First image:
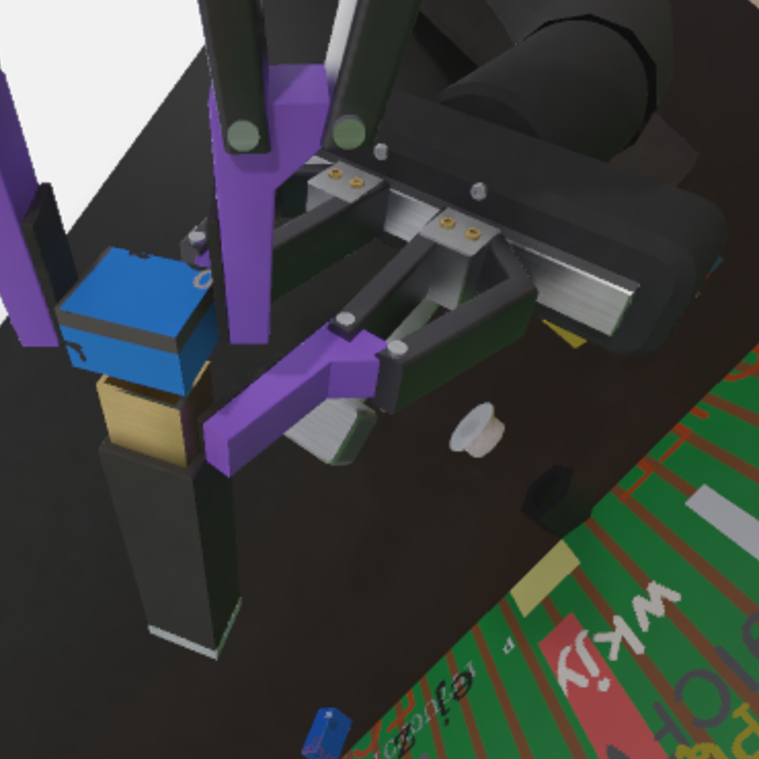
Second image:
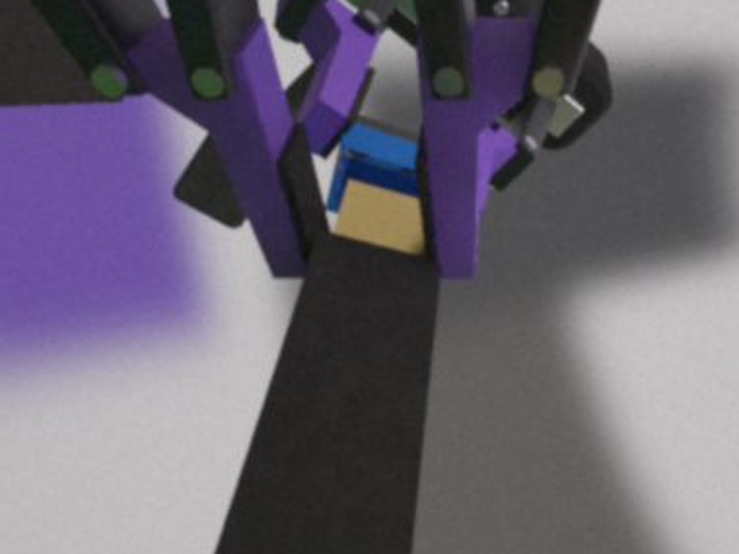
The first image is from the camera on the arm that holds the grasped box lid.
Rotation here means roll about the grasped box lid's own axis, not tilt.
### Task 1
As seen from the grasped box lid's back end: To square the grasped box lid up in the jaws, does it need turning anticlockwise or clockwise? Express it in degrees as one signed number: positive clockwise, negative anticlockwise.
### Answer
-20

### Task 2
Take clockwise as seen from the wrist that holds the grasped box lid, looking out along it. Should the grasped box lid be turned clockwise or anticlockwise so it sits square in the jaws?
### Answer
Anticlockwise

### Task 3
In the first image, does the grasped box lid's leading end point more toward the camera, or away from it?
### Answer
Away
